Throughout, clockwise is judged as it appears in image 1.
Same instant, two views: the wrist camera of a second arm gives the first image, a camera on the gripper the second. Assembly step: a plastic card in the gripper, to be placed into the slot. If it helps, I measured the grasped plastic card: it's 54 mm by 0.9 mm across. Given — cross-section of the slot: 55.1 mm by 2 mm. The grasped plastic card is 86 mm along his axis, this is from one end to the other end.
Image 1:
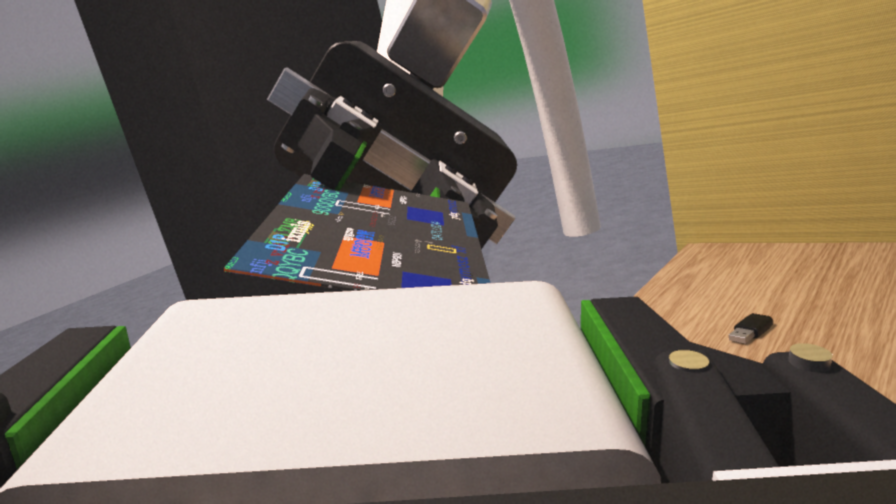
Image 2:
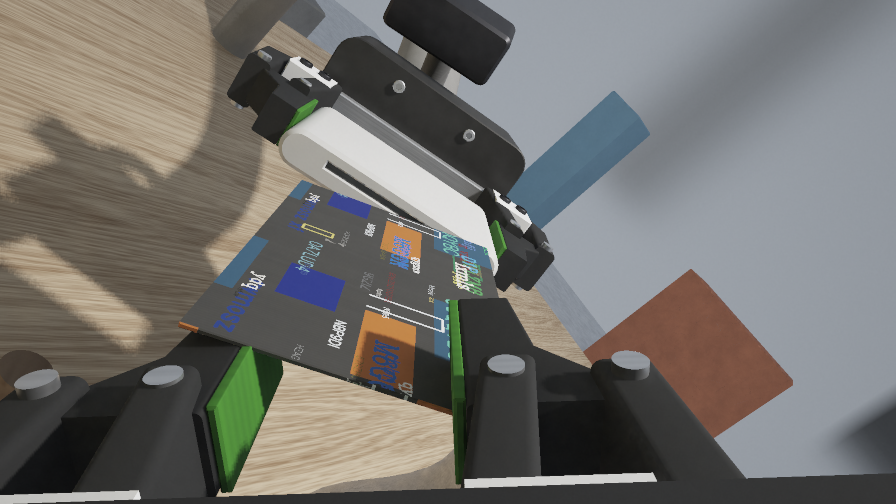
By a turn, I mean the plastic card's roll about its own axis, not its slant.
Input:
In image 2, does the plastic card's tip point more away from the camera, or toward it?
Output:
away

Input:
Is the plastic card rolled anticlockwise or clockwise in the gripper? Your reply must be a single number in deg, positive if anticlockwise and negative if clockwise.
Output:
23

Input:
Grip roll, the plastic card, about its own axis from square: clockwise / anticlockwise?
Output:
anticlockwise
